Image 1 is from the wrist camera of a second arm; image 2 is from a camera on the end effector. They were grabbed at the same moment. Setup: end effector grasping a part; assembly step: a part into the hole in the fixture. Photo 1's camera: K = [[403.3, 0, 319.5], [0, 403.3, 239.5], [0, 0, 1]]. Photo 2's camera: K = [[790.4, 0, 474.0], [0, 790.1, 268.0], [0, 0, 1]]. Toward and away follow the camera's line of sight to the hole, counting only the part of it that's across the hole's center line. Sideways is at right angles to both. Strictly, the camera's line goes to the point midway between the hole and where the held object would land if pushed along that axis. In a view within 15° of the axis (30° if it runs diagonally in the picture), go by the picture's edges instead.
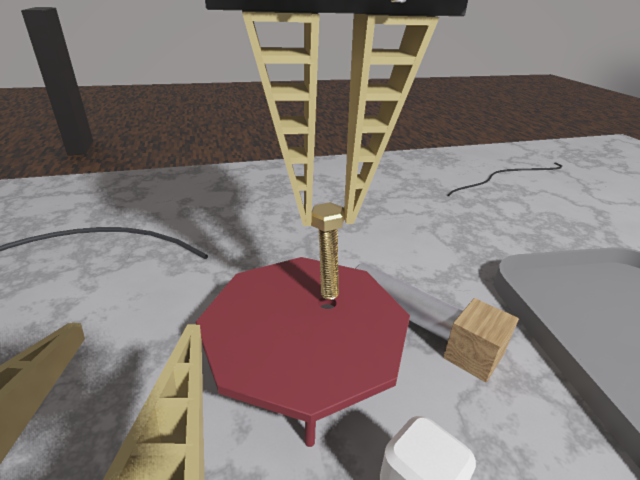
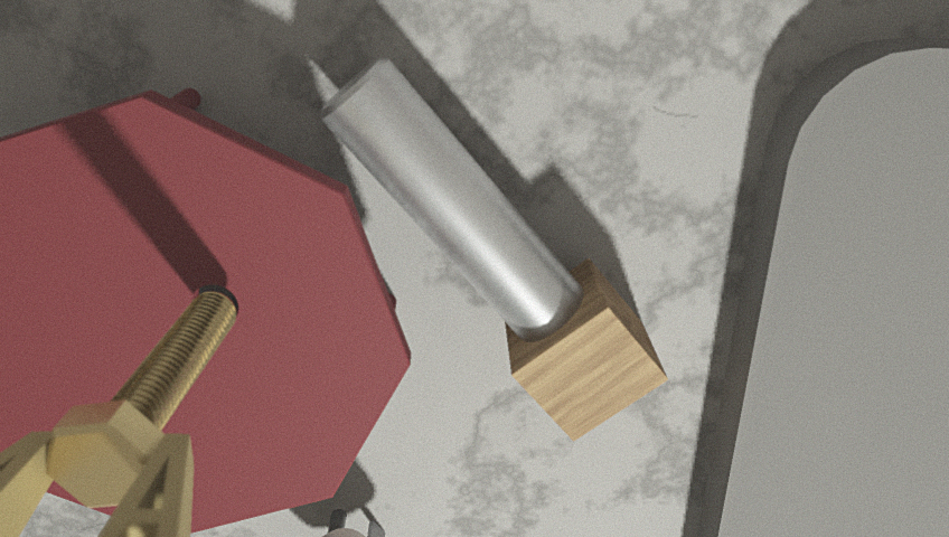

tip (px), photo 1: [330, 293]
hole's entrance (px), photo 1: [327, 302]
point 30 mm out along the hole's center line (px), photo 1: [329, 259]
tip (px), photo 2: [214, 310]
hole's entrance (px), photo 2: [215, 305]
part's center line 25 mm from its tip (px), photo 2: [169, 371]
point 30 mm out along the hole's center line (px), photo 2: [171, 378]
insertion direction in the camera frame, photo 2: [-0.02, -0.41, 0.91]
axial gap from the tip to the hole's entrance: 5 mm
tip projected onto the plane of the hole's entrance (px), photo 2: [221, 300]
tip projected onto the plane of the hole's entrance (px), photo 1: [329, 300]
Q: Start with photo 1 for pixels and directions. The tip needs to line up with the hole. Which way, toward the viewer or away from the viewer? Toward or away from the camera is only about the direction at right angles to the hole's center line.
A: toward
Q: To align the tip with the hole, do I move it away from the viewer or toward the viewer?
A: toward
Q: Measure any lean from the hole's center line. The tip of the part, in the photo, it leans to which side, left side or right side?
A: right
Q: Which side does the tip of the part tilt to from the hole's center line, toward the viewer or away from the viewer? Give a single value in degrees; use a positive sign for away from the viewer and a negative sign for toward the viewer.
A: 1
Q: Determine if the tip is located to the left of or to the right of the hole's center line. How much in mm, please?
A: 1 mm right
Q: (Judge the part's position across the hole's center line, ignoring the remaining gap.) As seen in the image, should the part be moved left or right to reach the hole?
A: Left
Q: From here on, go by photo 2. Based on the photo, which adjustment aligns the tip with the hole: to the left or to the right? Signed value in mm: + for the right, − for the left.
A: -1
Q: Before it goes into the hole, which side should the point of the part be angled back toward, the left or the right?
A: It should be angled back toward the left.
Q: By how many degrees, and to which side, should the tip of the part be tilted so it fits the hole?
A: 3° to the left
